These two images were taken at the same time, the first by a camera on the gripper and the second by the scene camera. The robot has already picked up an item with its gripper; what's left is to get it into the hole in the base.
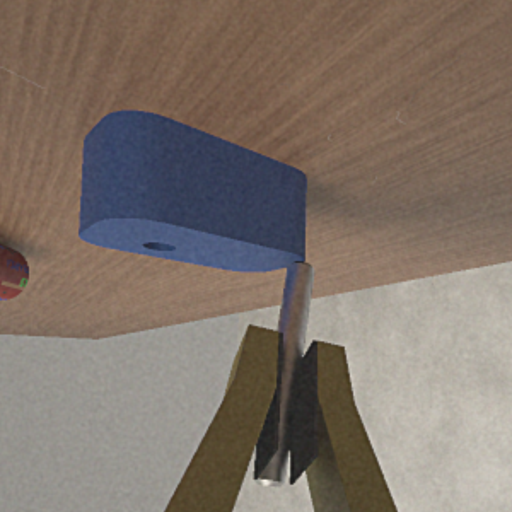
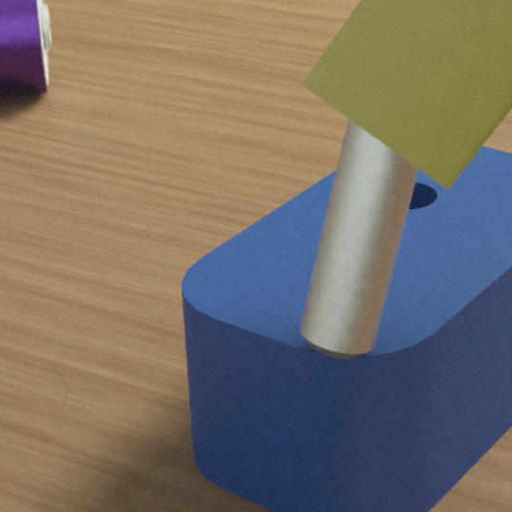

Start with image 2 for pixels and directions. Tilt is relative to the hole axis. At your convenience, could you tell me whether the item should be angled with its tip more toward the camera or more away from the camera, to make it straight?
Away
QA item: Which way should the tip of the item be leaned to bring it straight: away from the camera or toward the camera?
The tip should be leaned 9° away from the camera.
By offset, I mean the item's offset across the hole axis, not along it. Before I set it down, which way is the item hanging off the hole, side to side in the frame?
Left
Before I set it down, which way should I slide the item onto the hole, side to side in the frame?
Right
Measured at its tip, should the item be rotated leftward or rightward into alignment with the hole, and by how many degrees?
Rightward, 14°
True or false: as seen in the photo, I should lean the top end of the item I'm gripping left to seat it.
True
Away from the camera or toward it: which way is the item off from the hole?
toward
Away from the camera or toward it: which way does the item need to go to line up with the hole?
away
